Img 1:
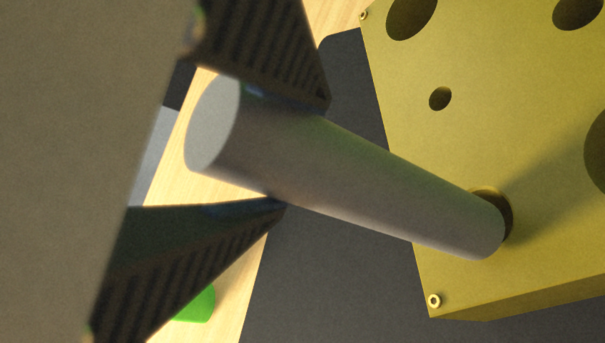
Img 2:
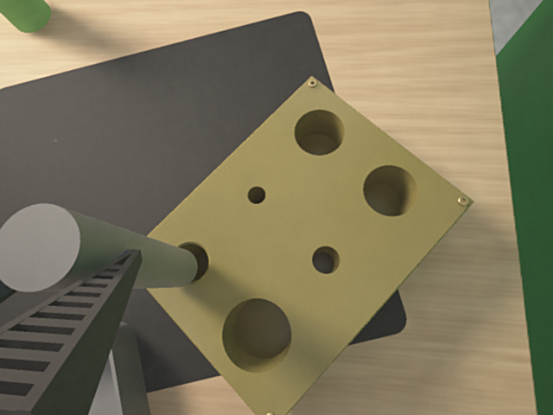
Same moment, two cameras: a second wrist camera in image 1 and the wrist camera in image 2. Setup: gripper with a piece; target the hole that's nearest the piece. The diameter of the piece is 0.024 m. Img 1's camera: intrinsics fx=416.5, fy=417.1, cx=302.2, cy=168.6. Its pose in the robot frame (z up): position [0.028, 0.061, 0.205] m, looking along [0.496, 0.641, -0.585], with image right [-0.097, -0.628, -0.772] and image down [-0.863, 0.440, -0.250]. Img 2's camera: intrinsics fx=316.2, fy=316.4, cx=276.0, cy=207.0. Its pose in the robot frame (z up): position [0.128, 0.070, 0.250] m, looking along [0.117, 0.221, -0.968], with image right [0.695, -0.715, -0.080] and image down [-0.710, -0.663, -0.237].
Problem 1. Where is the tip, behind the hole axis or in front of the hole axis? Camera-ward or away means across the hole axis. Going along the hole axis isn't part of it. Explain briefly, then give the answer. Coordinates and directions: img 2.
Img 2: tip at (178, 267), hole at (189, 262)
Img 1: tip at (473, 229), hole at (480, 218)
Let g be the gap along the axis, d the offset away from img 2's camera, and s the offset downward in img 2
s ≈ 4.4 mm
In img 2 it looks 5.7 mm out along the axis: 0.34 g + 0.94 d - 0.03 s = 5.7
In img 1 it looks 0.8 mm out along the axis: 0.51 g + 0.23 d - 0.83 s = 0.8
Solving: g = 7.1 mm, d = 3.6 mm
So: Behind

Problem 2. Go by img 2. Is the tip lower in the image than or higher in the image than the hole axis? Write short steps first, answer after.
Tip at (178, 267), hole at (189, 262)
Gap along the axis ≈ 7.2 mm
Pushed straight in, it lands at (182, 268)
Its miss has a component of 6.9 px toward the bottom of the picture
Scale that way ≈ 1.58 px/mm
Offset = 6.9 / 1.58 = 4.4 mm
So: Lower

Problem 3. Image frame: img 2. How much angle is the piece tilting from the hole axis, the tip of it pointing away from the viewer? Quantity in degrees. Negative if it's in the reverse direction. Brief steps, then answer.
If it were straight, the piece would be seen about 22° from end-on
It's seen about 19° from end-on
Its back end leans 22 - 19 = 3° toward the viewer, so its tip points away from the viewer
So: 3

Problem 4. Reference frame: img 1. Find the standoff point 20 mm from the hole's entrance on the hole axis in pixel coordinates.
(452, 209)

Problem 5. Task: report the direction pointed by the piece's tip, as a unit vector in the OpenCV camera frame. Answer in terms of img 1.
[0.75, 0.29, 0.59]

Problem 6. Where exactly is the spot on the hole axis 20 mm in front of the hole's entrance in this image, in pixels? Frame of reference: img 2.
(177, 260)

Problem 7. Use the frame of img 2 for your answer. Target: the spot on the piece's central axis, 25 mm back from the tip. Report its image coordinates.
(163, 265)

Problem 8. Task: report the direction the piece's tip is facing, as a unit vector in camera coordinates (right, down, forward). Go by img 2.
[0.03, 0.24, 0.97]

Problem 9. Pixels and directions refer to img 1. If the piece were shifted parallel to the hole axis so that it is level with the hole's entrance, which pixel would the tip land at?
(483, 232)

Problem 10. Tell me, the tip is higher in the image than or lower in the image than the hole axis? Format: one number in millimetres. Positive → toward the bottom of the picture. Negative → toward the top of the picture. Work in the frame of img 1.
4.7

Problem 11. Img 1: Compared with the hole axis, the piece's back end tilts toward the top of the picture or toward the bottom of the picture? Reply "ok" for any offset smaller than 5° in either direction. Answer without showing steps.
ok

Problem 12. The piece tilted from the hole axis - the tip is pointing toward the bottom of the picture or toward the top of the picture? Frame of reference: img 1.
Down
